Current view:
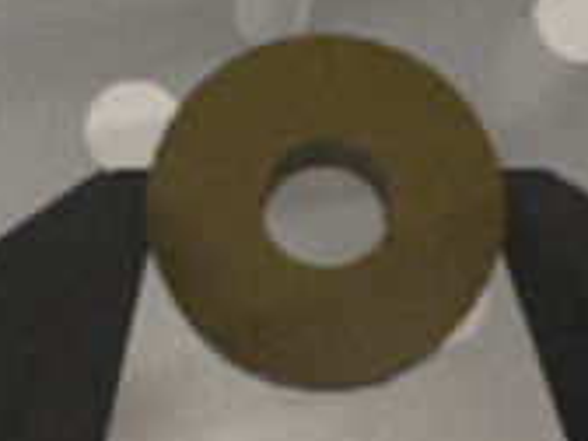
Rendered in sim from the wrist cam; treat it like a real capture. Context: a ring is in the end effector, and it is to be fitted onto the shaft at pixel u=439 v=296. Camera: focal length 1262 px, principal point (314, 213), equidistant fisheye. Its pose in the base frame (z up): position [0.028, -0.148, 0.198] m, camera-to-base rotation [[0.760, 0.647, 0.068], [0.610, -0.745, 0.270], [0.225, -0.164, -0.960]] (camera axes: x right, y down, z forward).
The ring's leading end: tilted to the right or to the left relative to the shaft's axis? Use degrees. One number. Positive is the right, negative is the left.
6
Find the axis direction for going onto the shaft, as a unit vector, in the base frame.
[0.13, 0.02, -0.99]
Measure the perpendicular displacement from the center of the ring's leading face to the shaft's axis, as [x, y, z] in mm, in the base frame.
[14.5, 3.8, 2.0]
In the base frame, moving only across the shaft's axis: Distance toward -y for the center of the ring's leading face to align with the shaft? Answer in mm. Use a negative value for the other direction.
-3.8
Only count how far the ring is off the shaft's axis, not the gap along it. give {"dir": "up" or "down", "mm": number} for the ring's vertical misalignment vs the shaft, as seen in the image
{"dir": "up", "mm": 6.0}
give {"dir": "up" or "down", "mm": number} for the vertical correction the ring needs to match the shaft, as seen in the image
{"dir": "down", "mm": 6.0}
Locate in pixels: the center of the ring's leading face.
(324, 225)
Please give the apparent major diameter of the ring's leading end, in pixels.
334 px
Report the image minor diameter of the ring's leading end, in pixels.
323 px
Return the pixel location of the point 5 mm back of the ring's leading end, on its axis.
(324, 214)
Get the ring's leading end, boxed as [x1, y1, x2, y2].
[157, 68, 490, 392]
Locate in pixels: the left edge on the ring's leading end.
(156, 225)
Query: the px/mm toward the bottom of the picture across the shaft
8.8
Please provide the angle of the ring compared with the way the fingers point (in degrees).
33°
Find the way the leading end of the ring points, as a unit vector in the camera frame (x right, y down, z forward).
[-0.01, 0.24, 0.97]
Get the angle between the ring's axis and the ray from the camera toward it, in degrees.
13°
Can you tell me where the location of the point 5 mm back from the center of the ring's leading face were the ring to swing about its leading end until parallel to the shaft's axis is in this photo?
(329, 214)
